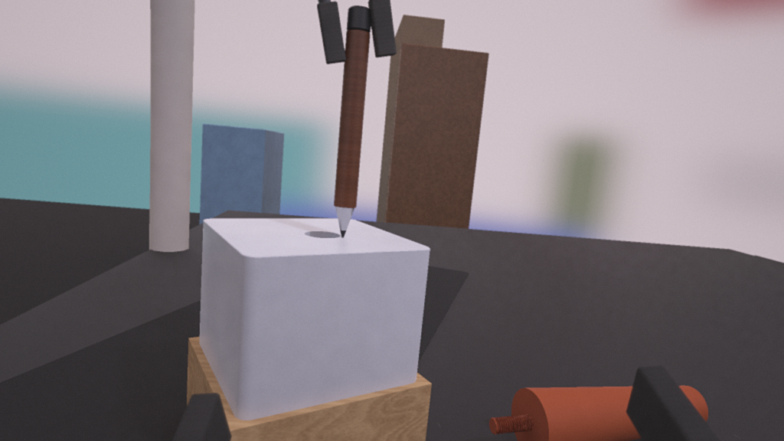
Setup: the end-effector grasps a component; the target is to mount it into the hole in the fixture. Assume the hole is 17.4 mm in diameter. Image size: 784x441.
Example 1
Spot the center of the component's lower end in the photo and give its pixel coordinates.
(342, 237)
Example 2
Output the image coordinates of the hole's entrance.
(322, 234)
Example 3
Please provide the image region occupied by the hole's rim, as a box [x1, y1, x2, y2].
[304, 231, 340, 238]
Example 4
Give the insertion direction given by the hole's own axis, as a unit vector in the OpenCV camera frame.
[-0.09, 0.99, 0.15]
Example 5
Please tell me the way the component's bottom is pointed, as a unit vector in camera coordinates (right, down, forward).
[-0.09, 0.99, 0.15]
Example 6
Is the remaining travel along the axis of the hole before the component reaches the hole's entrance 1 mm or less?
yes
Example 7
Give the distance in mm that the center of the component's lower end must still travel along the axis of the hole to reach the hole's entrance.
0.1 mm
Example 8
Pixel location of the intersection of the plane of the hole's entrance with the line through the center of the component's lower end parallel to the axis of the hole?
(342, 237)
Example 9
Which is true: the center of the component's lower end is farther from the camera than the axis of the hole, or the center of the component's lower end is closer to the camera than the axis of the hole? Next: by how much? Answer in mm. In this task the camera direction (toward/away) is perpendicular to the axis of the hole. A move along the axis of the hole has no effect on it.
Hard to tell from this view: probably between 9.0 mm closer and 2.0 mm farther. I'd look again from closer, or from another side.
